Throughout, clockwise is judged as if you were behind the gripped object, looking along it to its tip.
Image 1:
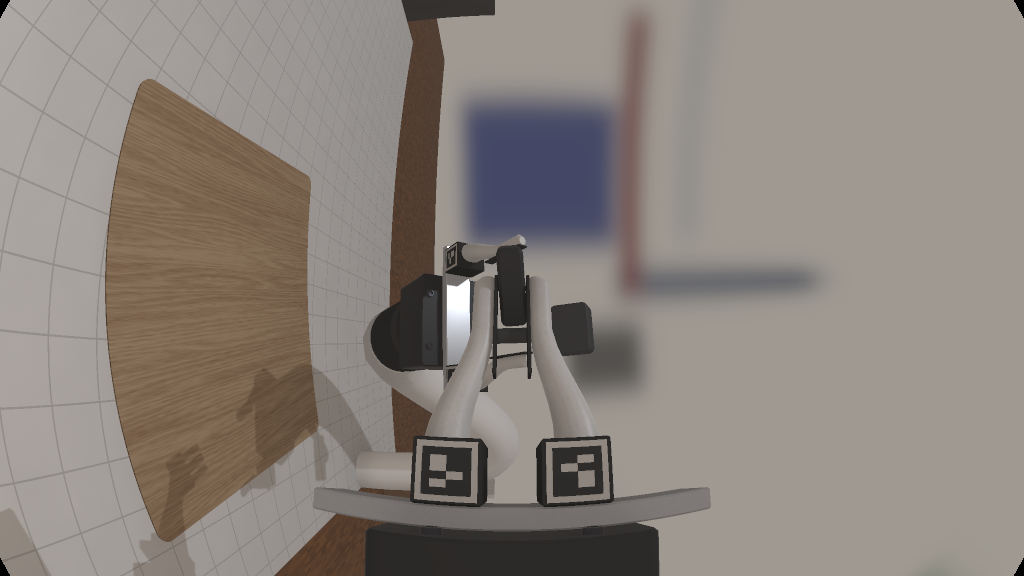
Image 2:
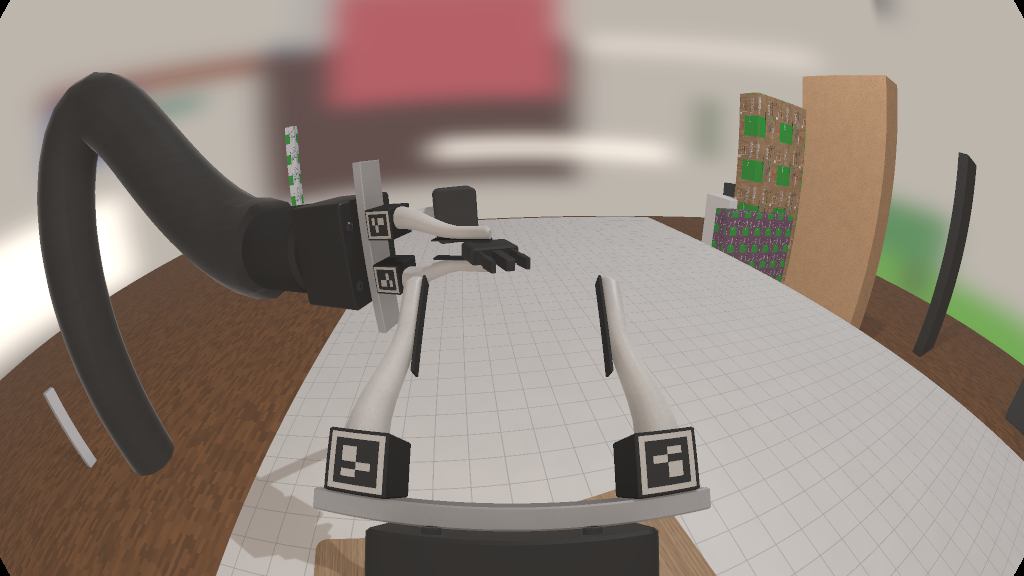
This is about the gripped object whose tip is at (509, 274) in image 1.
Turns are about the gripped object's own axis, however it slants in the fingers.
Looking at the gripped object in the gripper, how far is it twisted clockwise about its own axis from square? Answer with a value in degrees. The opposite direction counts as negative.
-4
